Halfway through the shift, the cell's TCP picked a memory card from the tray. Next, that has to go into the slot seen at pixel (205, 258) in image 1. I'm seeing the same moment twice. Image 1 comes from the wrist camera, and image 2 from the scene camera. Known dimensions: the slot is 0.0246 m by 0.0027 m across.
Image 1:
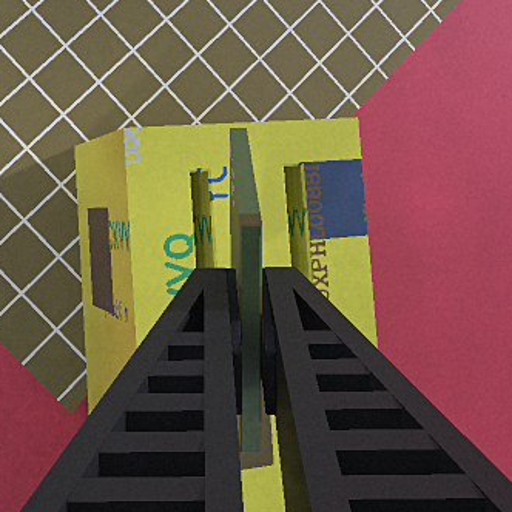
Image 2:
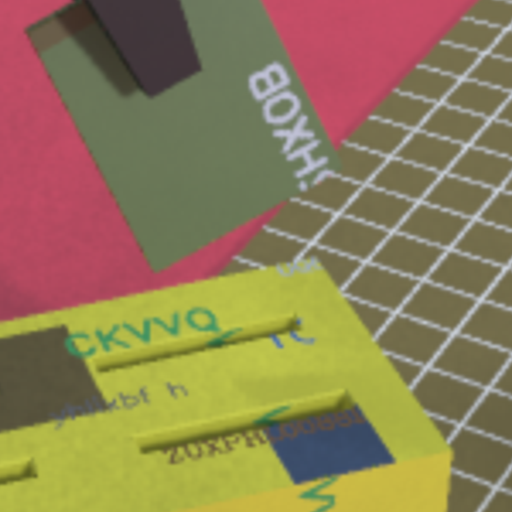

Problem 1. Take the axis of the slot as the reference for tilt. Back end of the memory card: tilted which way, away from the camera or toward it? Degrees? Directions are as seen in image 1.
Toward the camera, 16°

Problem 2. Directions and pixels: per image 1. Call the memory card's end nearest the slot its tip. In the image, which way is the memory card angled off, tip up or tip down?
Tip up

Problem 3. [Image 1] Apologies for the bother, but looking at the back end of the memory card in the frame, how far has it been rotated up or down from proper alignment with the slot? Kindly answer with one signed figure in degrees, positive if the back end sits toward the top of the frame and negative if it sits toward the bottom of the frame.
-23°

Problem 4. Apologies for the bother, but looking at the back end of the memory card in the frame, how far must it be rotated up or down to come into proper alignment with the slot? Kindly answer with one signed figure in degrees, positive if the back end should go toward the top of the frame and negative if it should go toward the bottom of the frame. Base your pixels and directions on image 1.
+23°

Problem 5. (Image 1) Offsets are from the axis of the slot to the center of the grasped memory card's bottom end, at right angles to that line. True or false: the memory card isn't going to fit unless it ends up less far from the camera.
False

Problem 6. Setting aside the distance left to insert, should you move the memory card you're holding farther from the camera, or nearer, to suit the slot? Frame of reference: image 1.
Farther

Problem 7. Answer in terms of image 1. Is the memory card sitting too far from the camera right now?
No

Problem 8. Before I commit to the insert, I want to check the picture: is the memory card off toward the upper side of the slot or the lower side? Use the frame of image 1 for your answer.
It's off toward the upper side in the picture.
